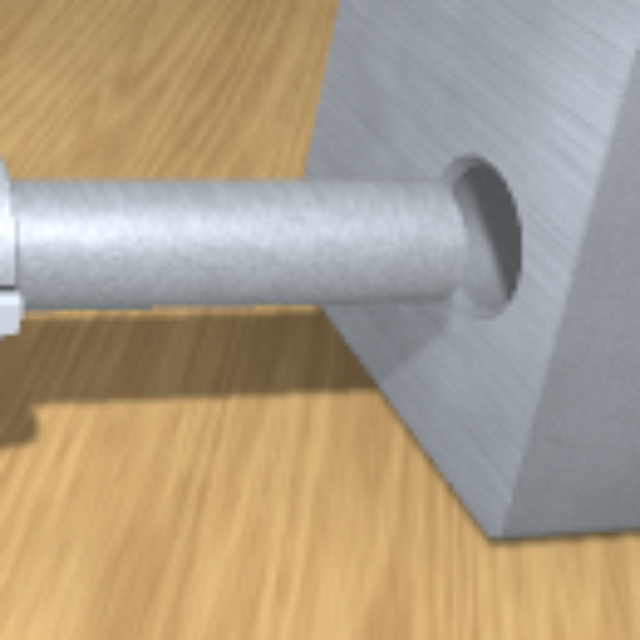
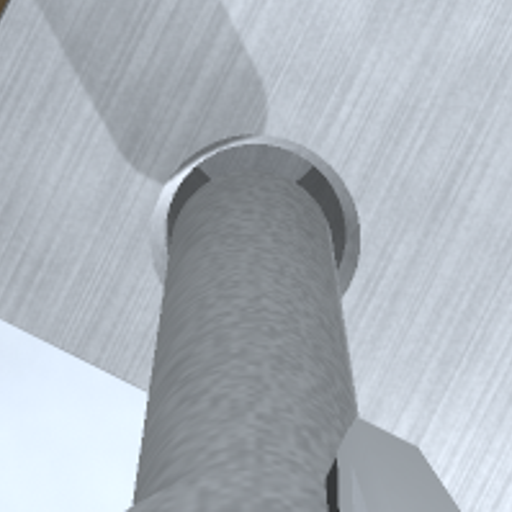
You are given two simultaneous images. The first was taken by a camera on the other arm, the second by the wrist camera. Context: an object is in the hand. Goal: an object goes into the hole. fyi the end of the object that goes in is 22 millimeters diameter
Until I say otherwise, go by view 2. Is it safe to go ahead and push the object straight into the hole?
Not yet. Move the object 1.4 mm away from the camera. Then slide it straight in.
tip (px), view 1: (432, 239)
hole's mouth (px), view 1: (474, 236)
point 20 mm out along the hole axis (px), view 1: (373, 238)
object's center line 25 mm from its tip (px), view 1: (305, 241)
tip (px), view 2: (251, 250)
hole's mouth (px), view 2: (255, 238)
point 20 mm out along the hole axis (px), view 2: (255, 300)
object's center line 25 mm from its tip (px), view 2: (251, 335)
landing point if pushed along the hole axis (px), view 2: (251, 228)
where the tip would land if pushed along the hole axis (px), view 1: (469, 239)
